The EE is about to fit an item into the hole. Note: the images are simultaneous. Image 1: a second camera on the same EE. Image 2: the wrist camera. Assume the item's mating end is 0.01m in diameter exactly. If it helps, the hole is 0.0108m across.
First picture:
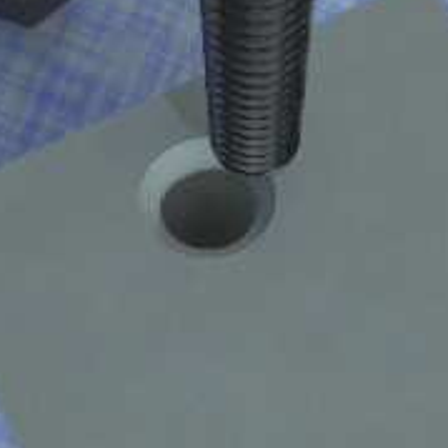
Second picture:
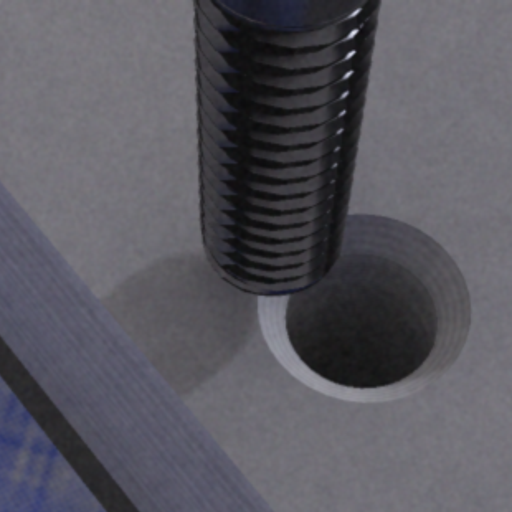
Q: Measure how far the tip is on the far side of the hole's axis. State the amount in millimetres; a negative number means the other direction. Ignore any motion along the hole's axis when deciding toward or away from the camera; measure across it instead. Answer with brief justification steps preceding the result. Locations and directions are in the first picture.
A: The first picture: tip at (254, 140), hole at (207, 196)
The second picture: tip at (271, 237), hole at (364, 305)
Let g be the gap along the axis, d the offset away from the first picture's camera, and s the offset to the right in the first picture
s ≈ 5.3 mm
In the first picture it looks 5.5 mm out along the axis: 0.51 g + 0.86 d - 0.05 s = 5.5
In the second picture it looks 3.3 mm out along the axis: 0.5 g - 0.33 d + 0.8 s = 3.3
Solving: g = 1.8 mm, d = 5.6 mm
Answer: +5.6
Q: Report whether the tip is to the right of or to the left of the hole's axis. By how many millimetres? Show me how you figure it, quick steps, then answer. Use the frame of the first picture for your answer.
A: Tip at (254, 140), hole at (207, 196)
Gap along the axis ≈ 1.9 mm
Pushed straight in, it lands at (254, 150)
Its miss has a component of 48.4 px to the right
Scale that way ≈ 9.16 px/mm
Offset = 48.4 / 9.16 = 5.3 mm
Answer: 5.3 mm right
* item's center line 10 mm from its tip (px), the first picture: (255, 81)
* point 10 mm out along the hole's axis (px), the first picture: (203, 143)
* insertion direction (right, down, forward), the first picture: [-0.02, 0.36, 0.93]
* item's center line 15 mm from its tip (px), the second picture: (280, 97)
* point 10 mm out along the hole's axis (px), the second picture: (380, 225)
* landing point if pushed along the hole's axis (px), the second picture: (270, 252)
